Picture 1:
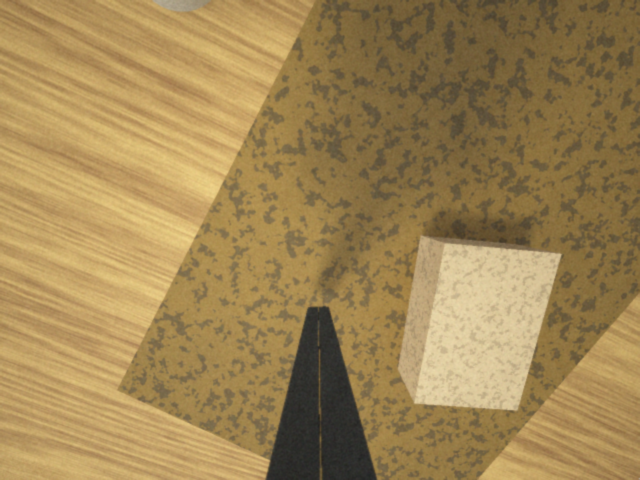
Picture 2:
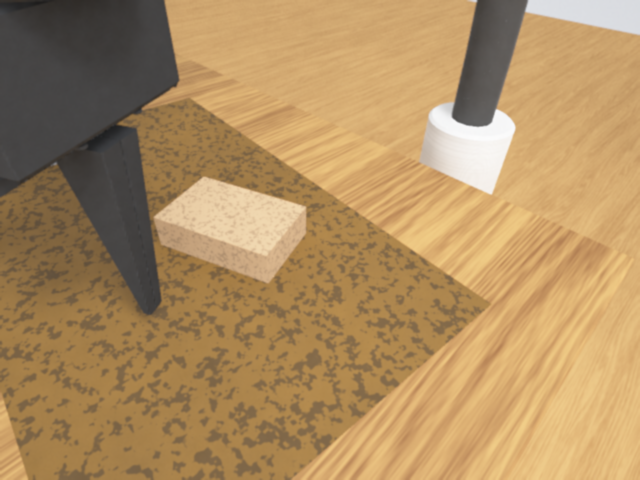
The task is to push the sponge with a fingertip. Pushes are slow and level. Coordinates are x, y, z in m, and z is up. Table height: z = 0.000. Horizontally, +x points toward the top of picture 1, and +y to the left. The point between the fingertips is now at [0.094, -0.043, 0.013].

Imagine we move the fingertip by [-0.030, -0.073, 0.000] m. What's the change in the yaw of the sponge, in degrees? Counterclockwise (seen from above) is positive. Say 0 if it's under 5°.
22
